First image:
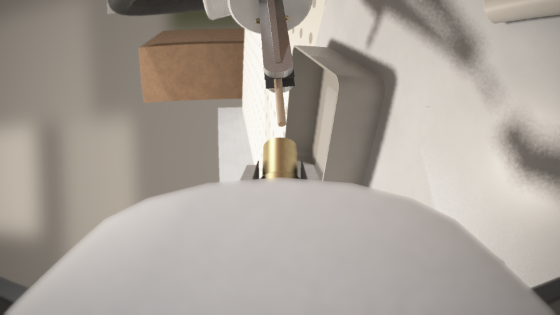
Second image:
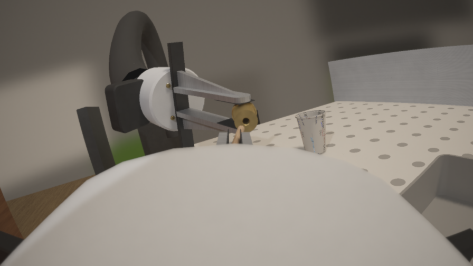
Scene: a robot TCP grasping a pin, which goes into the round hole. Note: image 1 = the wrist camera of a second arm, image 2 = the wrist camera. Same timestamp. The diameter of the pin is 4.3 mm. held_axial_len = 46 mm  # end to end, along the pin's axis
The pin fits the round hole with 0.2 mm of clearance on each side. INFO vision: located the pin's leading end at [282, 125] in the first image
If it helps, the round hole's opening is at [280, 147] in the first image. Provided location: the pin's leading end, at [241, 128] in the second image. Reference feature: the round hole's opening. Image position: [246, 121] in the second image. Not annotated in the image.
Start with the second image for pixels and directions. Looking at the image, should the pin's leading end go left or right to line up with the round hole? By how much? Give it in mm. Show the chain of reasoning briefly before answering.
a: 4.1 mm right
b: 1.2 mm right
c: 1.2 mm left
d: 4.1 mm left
Tip at [241, 128], round hole at [246, 121]
Gap along the axis ≈ 10.8 mm
Pushed straight in, it lands at [240, 123]
Its miss has a component of 6.0 px left
Scale that way ≈ 1.48 px/mm
Offset = 6.0 / 1.48 = 4.1 mm
=> a

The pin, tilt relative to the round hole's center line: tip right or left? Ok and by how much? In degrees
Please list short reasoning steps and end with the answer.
Tip at [241, 128]
20 mm back along its center line: [237, 138]
If it were straight, that would be at [243, 140]
The difference has a component of 4.9 px left
At about 1.79 px/mm, that's 4.9 / 1.79 = 2.7 mm
Its back end leans asin(2.7 / 20) = 8° that way, so its tip points right
=> 8 deg right

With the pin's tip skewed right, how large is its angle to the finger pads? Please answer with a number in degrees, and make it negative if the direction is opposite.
7

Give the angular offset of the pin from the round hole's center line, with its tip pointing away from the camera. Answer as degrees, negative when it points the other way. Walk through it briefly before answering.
Tip at [241, 128]
20 mm back along its center line: [237, 138]
If it were straight, that would be at [243, 140]
The difference has a component of 3.1 px closer to the camera
At about 1.66 px/mm, that's 3.1 / 1.66 = 1.9 mm
Its back end leans asin(1.9 / 20) = 5° that way, so its tip points farther from the camera
=> 5
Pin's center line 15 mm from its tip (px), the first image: [279, 100]
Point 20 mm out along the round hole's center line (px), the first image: [280, 116]
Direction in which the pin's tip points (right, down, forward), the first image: [0.07, 0.89, -0.44]
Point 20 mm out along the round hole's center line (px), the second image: [248, 131]
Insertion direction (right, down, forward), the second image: [-0.04, -0.35, 0.94]
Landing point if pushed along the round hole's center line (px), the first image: [282, 142]

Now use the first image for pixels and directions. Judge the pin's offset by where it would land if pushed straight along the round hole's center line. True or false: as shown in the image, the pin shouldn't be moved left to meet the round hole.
False

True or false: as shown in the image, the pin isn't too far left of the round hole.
True

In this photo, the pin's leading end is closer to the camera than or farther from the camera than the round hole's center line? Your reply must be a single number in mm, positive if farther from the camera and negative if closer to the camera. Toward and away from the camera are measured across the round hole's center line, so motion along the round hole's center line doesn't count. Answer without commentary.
-3.9

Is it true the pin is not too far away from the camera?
Yes
